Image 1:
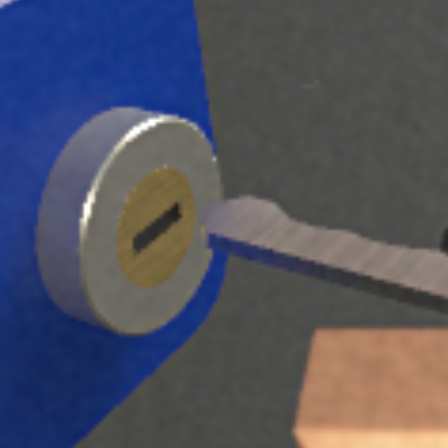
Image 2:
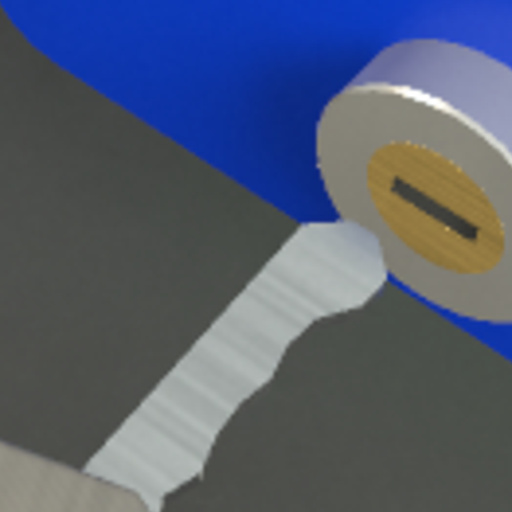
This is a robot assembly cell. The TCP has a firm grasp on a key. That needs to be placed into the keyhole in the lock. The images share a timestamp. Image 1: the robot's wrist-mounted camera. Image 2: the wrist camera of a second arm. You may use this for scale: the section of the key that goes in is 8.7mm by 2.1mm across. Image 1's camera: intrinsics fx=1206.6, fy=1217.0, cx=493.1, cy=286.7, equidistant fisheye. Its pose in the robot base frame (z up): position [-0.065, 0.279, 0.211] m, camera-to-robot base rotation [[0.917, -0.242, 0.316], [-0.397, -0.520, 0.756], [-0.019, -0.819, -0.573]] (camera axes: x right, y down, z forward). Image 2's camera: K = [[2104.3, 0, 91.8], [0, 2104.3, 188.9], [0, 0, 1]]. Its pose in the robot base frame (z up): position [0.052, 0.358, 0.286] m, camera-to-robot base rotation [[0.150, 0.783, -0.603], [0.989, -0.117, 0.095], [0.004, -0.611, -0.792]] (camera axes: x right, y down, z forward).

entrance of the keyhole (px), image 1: (157, 228)
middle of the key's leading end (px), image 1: (207, 215)
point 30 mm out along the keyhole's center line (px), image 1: (370, 287)
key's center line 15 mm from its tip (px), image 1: (320, 245)
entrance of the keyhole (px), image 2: (434, 209)
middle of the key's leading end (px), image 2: (363, 235)
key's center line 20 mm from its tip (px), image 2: (224, 393)
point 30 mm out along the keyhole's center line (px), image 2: (226, 428)
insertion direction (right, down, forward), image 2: [0.65, -0.60, 0.47]
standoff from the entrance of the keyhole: 9.7 mm
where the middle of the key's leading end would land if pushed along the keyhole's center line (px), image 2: (428, 167)
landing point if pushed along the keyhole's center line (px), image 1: (143, 198)
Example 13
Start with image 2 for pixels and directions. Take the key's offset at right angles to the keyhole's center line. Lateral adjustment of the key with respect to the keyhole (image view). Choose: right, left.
Right
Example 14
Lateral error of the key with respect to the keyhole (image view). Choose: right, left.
Left
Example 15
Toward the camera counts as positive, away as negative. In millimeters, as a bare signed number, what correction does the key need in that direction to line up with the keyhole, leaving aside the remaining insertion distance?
-4.1
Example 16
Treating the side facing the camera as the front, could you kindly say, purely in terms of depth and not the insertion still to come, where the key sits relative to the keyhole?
In front of it
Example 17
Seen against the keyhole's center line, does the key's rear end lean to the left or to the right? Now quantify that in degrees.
2° right
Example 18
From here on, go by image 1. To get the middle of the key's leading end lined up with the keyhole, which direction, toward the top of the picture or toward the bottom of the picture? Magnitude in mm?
2.9 mm down
